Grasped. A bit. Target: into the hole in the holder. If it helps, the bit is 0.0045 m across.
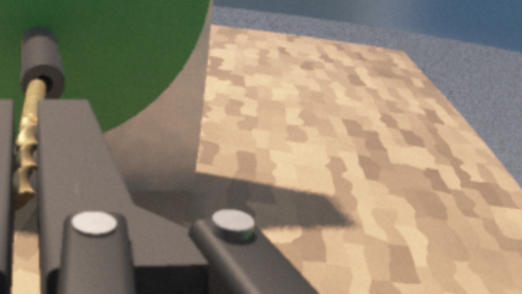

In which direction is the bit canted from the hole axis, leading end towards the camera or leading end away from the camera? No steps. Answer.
away
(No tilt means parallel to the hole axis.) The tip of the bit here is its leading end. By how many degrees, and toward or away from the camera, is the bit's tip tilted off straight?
3.7 degrees, away from the camera.
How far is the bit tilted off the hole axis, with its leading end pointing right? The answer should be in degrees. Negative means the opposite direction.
2.8
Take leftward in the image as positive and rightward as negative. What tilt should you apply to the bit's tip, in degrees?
2.8°
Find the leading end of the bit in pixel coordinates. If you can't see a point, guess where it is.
x=37, y=88
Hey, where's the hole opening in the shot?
x=43, y=84
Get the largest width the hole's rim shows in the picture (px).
20 px
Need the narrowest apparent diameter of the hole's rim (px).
19 px
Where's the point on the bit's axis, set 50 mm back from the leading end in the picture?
x=26, y=154
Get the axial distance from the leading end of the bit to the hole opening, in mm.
3.1 mm
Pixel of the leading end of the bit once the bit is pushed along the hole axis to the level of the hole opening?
x=36, y=84
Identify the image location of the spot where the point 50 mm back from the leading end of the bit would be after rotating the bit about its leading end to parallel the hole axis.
x=42, y=170
